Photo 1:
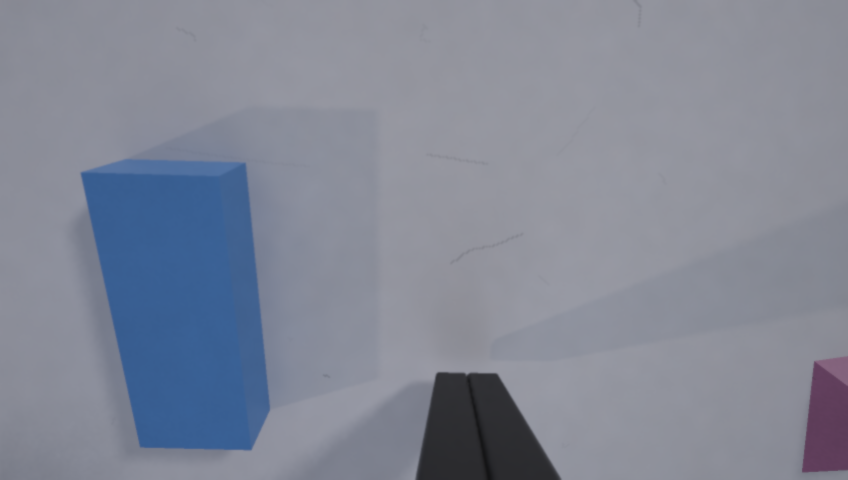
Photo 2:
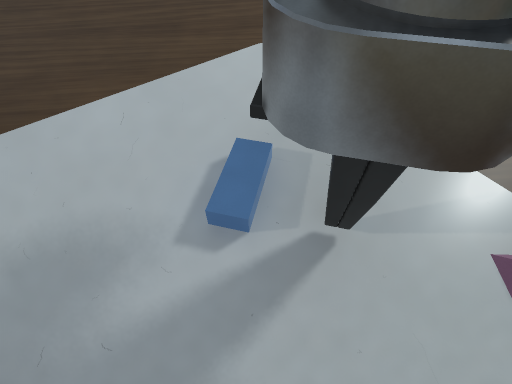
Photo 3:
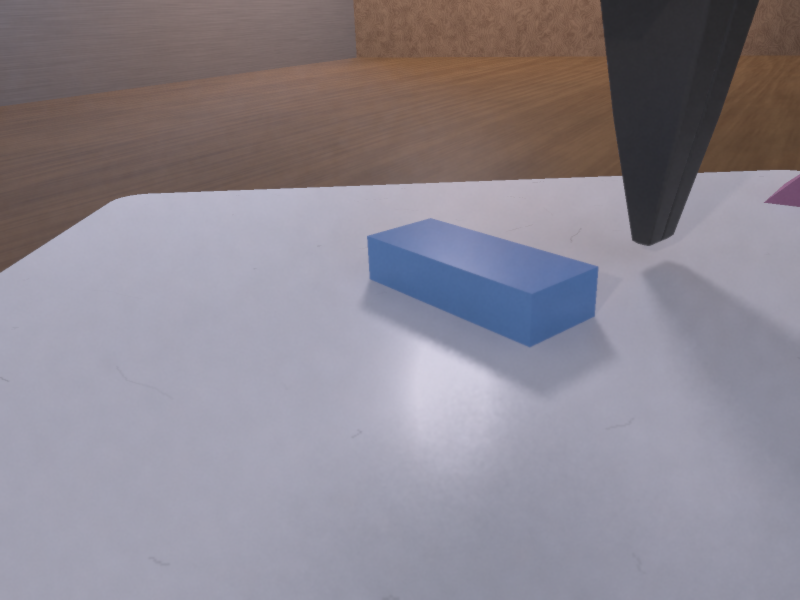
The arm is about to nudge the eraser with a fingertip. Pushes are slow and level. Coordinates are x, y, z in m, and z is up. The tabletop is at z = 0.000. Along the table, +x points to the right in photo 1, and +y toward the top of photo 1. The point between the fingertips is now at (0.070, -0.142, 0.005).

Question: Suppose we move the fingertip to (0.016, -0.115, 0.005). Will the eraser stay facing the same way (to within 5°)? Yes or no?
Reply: No

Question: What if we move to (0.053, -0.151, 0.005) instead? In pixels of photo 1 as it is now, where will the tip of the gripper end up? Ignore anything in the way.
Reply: (391, 411)

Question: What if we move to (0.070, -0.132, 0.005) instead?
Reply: (467, 341)

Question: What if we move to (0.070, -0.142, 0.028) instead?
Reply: (472, 457)
